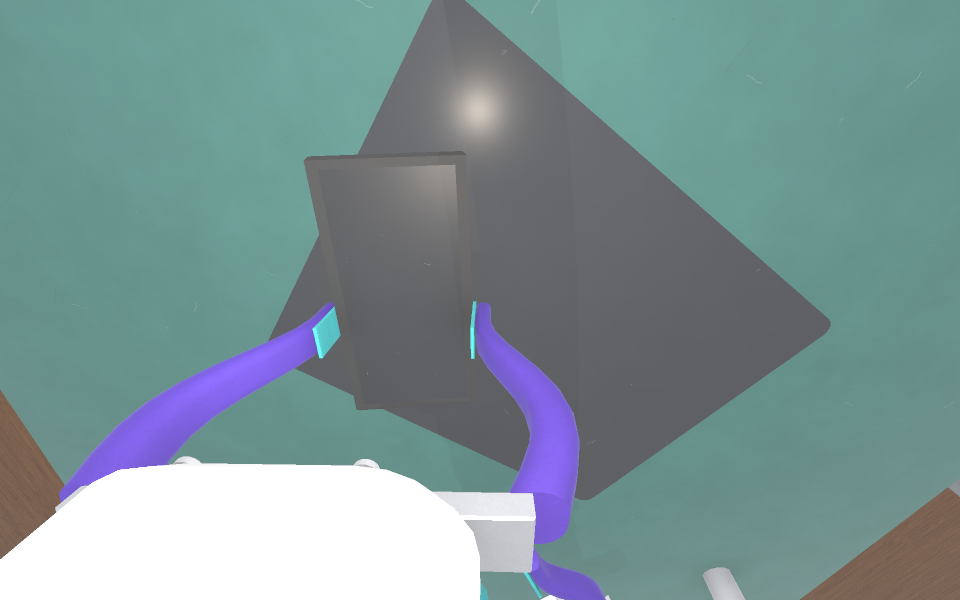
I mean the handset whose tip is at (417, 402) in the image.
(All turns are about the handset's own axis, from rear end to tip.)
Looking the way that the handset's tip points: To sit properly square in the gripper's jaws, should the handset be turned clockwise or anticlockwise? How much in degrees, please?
Clockwise, 5°
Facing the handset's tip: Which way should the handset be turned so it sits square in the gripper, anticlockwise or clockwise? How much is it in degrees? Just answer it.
Anticlockwise, 5°
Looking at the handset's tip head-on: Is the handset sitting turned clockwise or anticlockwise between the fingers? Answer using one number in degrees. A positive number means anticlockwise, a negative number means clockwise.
-5
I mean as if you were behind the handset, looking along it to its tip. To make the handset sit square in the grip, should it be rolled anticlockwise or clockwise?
Clockwise
